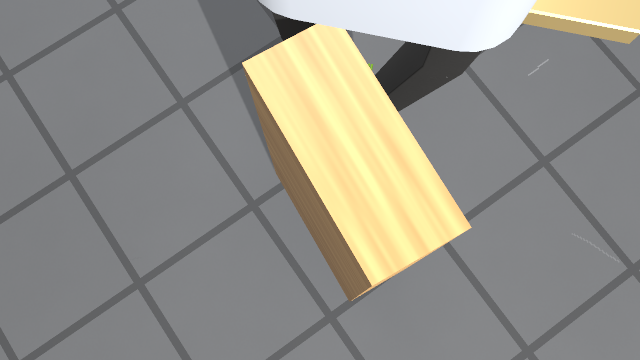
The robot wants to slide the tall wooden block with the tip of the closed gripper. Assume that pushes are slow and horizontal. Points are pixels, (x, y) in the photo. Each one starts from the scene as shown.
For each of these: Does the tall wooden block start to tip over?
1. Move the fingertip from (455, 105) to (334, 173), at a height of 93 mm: Yes
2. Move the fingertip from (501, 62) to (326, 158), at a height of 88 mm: Yes
